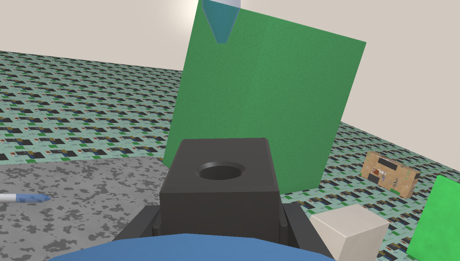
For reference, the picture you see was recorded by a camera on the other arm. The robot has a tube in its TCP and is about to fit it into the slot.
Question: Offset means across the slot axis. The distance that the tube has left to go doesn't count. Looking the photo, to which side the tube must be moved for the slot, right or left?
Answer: Left
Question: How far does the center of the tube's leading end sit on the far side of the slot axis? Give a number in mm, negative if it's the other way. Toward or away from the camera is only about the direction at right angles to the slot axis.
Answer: 16
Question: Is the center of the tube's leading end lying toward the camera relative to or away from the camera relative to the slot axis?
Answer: away
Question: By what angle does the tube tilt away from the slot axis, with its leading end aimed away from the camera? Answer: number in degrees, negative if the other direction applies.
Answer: -2
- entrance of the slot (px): [220, 170]
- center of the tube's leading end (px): [221, 43]
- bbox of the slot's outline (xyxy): [198, 162, 242, 178]
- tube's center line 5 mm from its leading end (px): [221, 21]
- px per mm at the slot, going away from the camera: 1.7
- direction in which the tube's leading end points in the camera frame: [0.01, 0.97, 0.24]
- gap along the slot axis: 26 mm
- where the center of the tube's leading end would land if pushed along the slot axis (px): [224, 147]
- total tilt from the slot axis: 2°
